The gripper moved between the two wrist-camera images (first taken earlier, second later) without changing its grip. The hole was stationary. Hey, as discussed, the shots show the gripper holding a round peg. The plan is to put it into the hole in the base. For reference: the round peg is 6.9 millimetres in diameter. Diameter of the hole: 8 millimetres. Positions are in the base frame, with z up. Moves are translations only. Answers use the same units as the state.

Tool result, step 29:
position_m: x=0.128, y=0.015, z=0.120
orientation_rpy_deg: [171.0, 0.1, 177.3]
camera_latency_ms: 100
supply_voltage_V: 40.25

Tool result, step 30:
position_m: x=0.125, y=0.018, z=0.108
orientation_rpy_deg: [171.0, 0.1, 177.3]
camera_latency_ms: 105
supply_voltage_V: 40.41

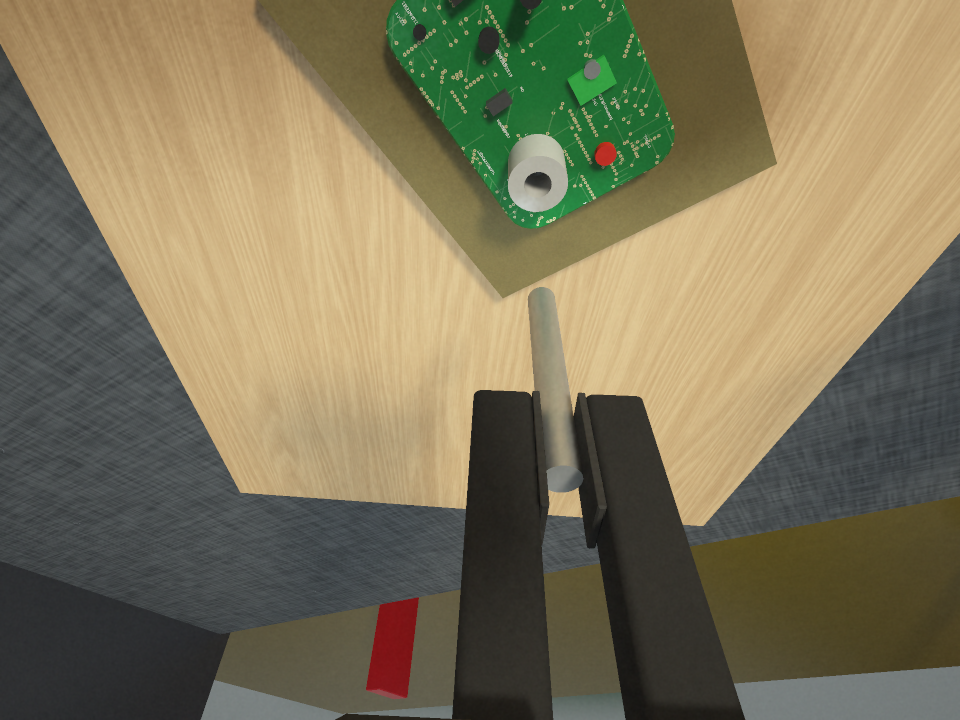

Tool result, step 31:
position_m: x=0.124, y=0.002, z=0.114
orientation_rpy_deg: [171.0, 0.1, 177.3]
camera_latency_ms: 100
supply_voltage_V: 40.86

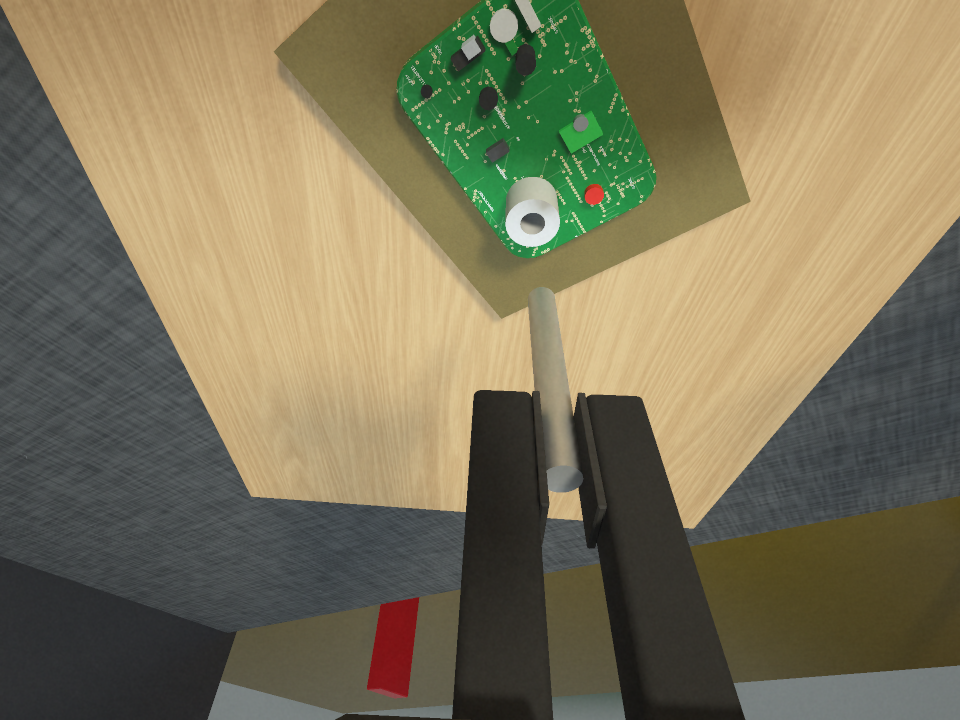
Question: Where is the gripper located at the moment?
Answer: x=0.124, y=0.002, z=0.114

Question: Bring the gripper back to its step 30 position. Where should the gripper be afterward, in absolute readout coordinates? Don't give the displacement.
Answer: x=0.125, y=0.018, z=0.108

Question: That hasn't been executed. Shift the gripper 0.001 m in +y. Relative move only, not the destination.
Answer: x=0.000, y=0.001, z=0.000
